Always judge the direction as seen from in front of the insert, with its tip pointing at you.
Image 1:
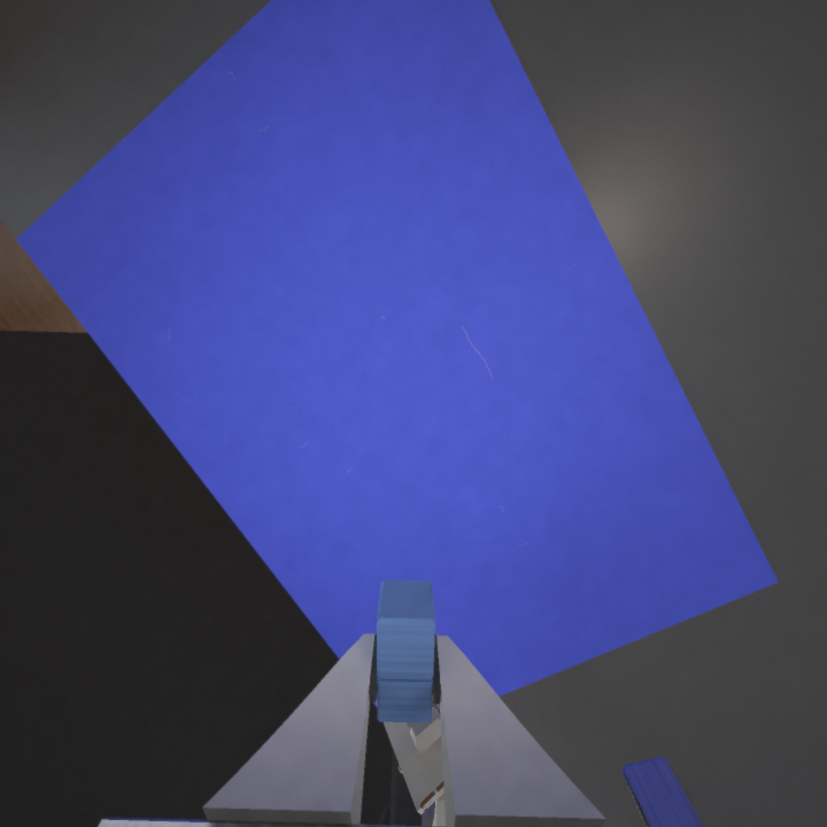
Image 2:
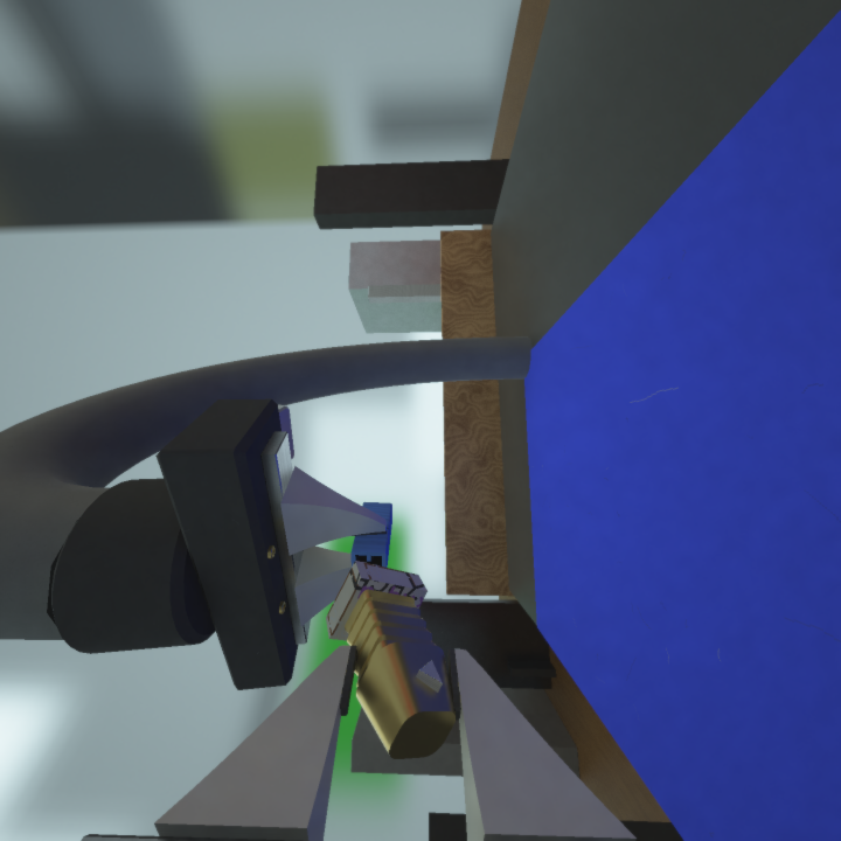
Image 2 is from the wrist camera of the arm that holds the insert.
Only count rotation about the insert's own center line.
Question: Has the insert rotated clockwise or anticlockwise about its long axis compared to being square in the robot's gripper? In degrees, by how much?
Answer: 27.1° anticlockwise
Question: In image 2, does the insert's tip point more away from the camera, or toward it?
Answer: Away
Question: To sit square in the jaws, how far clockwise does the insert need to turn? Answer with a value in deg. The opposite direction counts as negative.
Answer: 27.1
